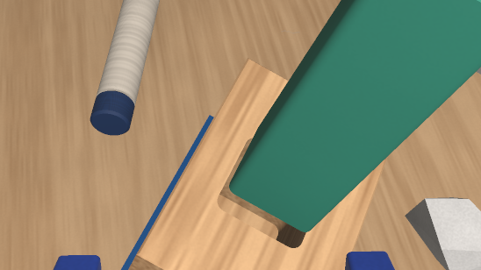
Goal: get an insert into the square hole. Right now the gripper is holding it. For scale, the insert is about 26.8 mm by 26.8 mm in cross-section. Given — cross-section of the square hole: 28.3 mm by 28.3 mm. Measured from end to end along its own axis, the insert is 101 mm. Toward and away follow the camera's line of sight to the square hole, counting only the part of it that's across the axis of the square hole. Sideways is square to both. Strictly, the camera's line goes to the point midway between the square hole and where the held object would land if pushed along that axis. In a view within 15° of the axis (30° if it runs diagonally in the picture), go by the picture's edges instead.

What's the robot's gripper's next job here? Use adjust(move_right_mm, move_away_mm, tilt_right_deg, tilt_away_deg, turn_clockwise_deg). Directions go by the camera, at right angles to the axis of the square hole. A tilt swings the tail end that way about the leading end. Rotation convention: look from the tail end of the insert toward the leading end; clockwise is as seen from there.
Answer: adjust(0.3, -0.5, 0, 0, 0)
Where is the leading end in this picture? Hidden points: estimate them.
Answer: (283, 178)
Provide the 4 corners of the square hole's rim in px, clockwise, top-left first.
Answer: (250, 134), (328, 177), (298, 252), (213, 205)
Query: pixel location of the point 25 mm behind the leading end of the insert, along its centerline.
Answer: (315, 138)
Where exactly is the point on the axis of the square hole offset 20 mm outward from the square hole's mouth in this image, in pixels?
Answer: (297, 162)
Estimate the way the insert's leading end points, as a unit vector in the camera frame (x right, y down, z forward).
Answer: [-0.29, 0.47, 0.83]
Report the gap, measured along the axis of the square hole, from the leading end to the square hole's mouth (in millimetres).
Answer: 8
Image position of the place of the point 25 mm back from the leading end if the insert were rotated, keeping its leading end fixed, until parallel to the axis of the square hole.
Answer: (315, 138)
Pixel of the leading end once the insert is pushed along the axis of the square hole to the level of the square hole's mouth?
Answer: (273, 189)
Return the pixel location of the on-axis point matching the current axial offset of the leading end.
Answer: (282, 179)
